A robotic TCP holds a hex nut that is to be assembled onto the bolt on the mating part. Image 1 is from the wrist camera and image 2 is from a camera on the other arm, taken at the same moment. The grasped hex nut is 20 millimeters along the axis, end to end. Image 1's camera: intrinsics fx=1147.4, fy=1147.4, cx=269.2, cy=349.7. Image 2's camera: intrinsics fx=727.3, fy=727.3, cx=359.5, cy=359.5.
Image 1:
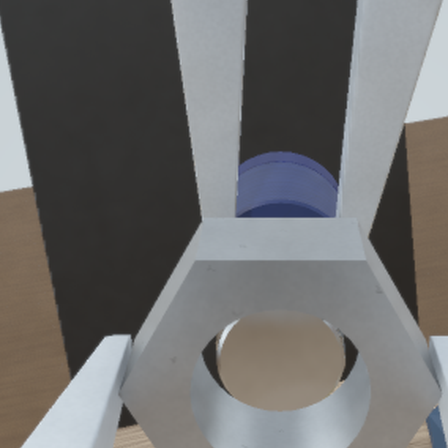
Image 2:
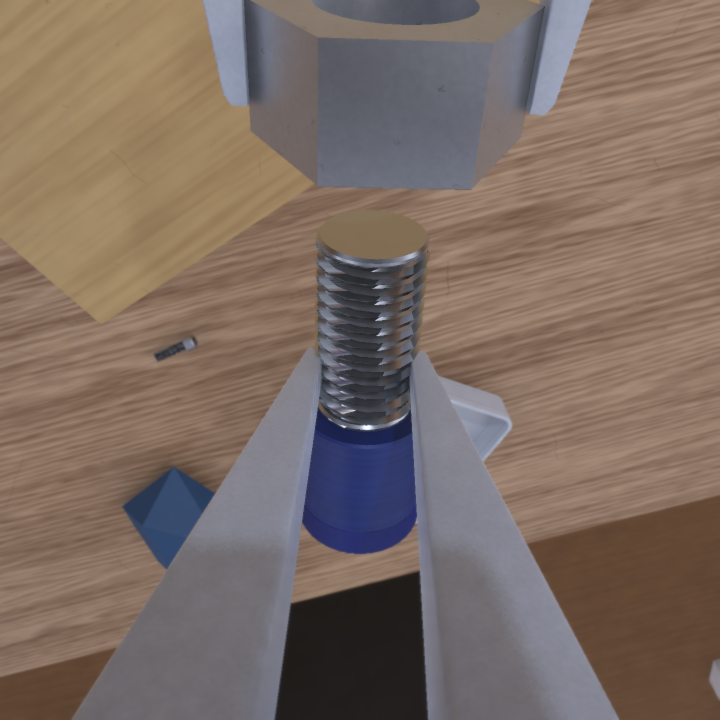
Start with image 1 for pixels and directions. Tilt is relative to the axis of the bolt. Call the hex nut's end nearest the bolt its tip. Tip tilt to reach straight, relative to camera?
3° toward the camera.
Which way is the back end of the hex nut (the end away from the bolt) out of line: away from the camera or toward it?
Toward it
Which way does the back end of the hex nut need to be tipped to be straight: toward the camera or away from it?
The back end needs to be tipped away from the camera.
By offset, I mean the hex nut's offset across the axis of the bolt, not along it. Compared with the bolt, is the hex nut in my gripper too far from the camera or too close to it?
It's too close to the camera.
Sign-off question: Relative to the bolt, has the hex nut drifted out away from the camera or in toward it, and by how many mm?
In toward the camera, 16 mm
